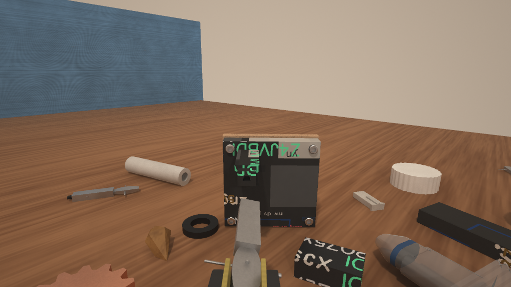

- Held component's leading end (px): (249, 201)
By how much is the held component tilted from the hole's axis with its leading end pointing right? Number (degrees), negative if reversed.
0.0
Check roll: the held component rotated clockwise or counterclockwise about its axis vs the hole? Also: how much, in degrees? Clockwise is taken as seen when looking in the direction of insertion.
Unclear from this view: somewhere between 35.0° clockwise and 0.0°. A closer look or another angle would help.
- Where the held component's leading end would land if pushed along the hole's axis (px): (250, 179)
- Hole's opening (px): (246, 178)
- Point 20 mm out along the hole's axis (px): (245, 192)
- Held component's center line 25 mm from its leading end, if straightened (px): (247, 228)
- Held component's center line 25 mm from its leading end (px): (247, 228)
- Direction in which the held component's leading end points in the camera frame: [0.00, -0.25, 0.97]
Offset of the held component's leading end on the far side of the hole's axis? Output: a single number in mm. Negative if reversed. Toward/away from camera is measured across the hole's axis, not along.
0.6
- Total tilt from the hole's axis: 0.0°
